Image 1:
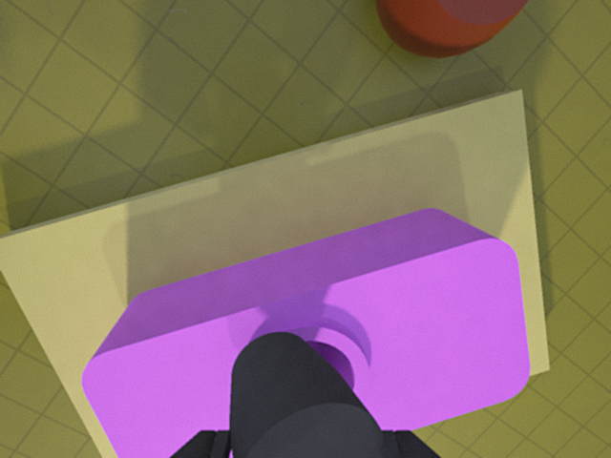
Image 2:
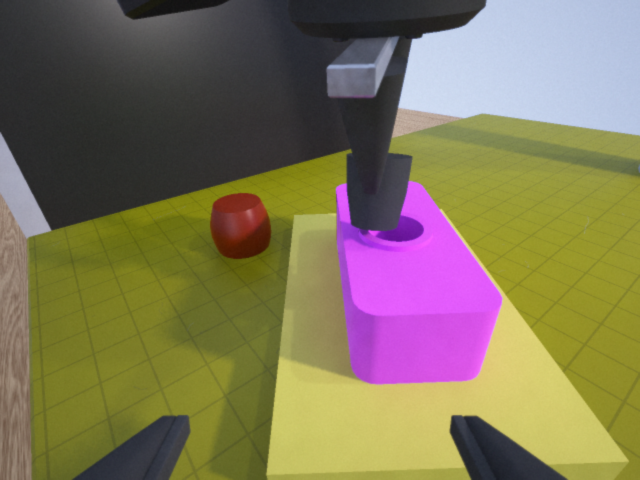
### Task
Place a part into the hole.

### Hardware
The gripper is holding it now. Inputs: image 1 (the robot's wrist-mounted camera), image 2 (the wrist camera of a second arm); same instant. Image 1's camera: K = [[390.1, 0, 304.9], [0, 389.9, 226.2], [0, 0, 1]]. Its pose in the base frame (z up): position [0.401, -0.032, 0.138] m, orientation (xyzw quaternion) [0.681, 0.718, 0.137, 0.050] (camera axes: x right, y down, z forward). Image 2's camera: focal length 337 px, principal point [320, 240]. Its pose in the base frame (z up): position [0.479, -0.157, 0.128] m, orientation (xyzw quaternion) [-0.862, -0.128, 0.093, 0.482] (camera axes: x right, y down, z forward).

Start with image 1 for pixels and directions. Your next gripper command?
Tilt the part's back end 11.8° left, pivoting on its leading end. Move the part 7.8 mm right and 9.9 mm away from the camera. Then push it straight in.
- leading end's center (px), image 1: [273, 369]
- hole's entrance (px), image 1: [306, 384]
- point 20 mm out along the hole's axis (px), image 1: [317, 445]
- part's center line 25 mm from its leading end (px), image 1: [306, 450]
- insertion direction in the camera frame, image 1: [-0.11, -0.27, 0.96]
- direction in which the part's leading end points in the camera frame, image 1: [-0.32, -0.26, 0.91]
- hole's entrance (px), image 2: [395, 227]
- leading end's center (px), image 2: [373, 223]
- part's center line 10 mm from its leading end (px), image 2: [375, 201]
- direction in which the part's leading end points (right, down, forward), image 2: [-0.02, 0.94, 0.34]
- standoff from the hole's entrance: 5.4 mm
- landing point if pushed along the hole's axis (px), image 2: [373, 234]
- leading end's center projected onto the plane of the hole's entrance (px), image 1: [272, 356]
